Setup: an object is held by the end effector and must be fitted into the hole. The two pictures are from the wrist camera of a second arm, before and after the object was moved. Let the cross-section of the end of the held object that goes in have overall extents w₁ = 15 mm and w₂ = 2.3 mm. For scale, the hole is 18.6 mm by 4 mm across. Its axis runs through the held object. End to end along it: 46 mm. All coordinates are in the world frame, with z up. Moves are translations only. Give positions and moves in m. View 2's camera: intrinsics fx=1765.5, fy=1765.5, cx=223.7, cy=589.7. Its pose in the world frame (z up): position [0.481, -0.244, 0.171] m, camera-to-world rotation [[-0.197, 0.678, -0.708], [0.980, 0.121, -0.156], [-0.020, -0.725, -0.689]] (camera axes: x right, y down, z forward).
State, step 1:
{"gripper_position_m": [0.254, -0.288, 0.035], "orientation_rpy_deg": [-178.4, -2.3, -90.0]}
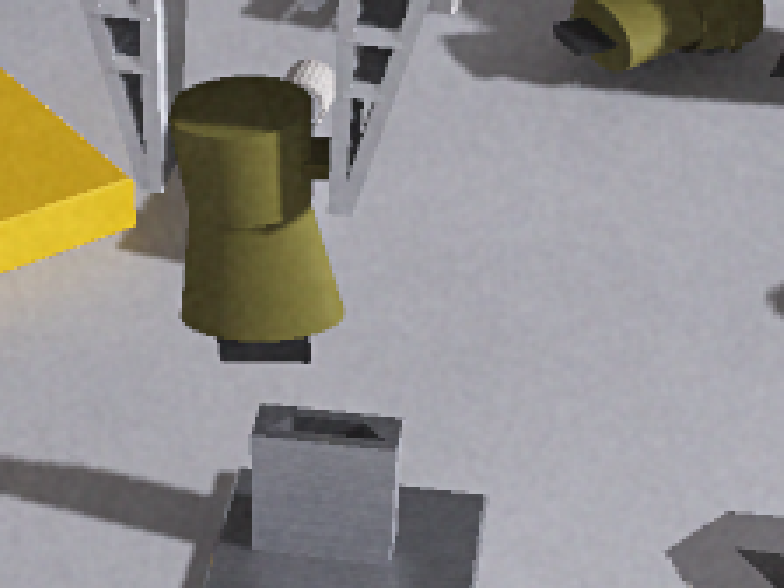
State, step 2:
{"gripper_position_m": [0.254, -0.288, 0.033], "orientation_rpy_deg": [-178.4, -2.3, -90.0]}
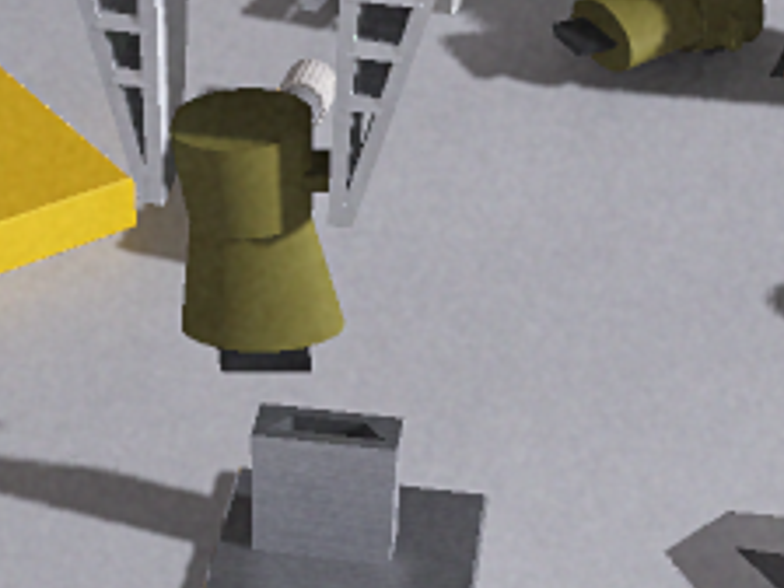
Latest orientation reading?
[-178.4, -2.3, -90.0]
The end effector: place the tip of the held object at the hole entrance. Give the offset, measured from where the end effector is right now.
[0.012, 0.012, -0.001]
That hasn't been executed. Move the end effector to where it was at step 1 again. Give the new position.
[0.254, -0.288, 0.035]
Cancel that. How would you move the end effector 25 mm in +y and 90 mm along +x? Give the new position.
[0.344, -0.263, 0.033]
